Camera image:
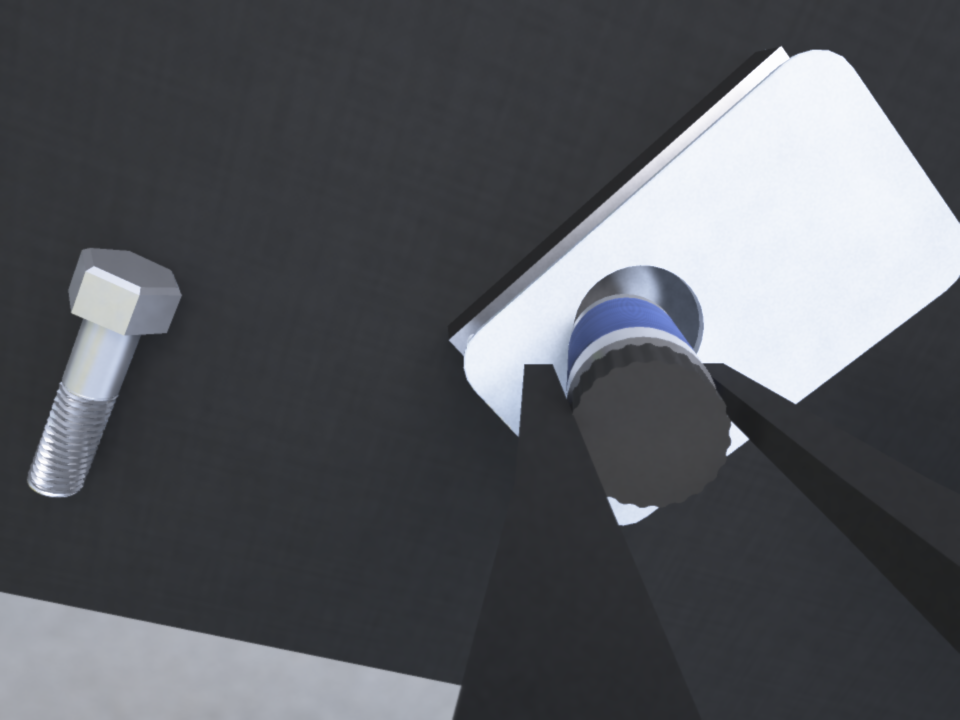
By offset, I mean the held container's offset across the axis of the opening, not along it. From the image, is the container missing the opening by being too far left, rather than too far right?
Yes
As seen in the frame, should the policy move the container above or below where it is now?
Above
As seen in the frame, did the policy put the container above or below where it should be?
Below
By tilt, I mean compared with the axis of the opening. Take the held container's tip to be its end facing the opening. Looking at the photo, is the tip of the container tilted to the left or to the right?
To the right.
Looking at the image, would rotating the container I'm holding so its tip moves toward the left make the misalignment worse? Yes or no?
No
